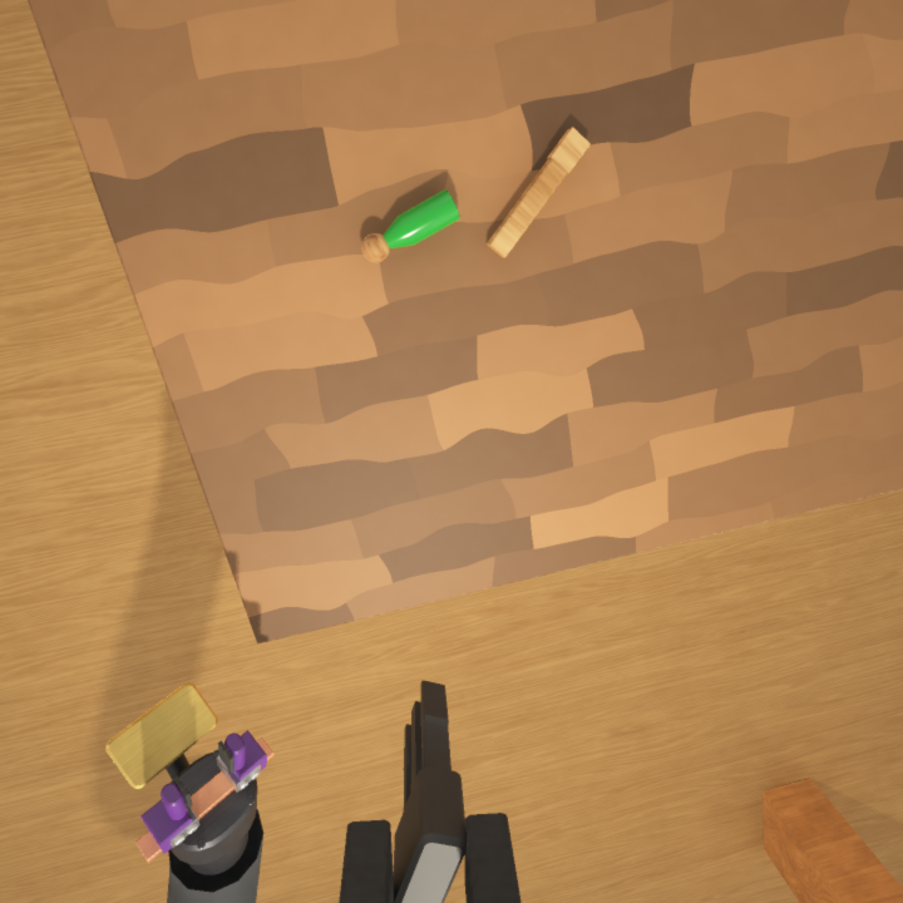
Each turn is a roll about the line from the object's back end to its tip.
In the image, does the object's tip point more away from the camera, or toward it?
Away

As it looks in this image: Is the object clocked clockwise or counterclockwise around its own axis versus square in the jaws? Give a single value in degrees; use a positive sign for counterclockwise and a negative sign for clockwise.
-18
